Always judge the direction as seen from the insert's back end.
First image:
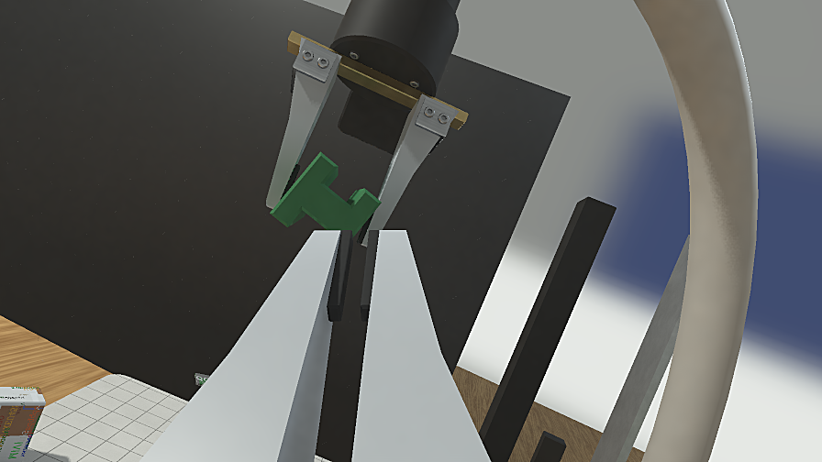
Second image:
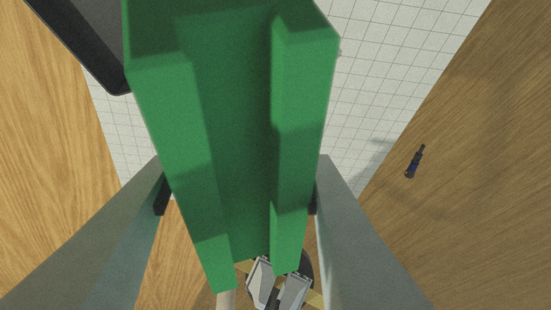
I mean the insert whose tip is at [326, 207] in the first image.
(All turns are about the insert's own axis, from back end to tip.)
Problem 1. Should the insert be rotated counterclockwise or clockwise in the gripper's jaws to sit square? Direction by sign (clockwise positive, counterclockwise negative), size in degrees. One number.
17
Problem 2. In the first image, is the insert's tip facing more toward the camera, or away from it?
toward
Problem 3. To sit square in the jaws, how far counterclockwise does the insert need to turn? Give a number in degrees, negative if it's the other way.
-17
